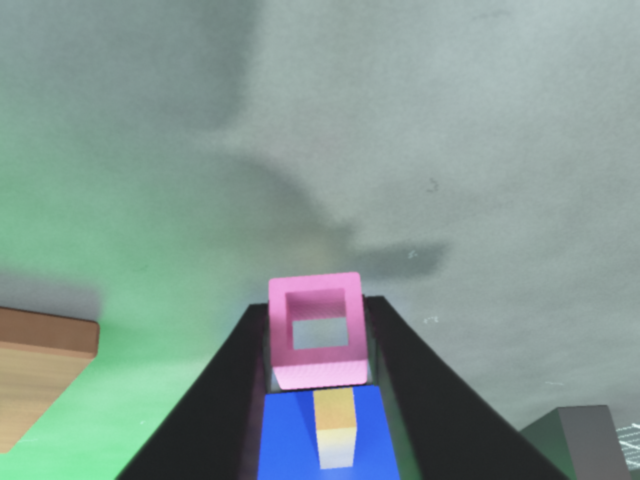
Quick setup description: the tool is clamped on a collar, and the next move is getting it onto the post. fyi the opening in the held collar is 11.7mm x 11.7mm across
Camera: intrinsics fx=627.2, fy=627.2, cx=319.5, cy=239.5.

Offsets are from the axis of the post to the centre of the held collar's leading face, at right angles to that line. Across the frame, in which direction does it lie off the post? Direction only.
left
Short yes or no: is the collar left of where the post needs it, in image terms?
Yes
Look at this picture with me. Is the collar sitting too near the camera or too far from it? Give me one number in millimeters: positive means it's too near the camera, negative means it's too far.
-1 mm
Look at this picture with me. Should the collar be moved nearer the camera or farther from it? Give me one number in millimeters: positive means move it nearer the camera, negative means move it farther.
+1 mm
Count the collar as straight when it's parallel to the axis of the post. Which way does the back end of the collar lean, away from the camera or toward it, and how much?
Toward the camera, 2.8 degrees.
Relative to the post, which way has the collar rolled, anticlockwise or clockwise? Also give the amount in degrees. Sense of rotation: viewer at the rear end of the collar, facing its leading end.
1.3 degrees clockwise
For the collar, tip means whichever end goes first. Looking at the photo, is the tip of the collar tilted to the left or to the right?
To the right.
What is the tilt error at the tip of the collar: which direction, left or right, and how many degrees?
Right, 1.7°
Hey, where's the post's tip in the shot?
[334, 408]
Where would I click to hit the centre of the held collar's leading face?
[320, 344]
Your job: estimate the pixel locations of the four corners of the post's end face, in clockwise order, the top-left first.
[313, 390], [352, 387], [356, 427], [316, 430]
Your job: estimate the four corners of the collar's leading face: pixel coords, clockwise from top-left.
[277, 309], [358, 302], [366, 383], [280, 389]
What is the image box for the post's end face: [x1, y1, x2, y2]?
[313, 387, 356, 430]
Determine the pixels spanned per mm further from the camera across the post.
3.6
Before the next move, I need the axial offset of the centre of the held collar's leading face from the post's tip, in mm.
45
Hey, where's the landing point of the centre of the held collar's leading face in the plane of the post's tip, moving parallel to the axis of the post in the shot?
[324, 404]
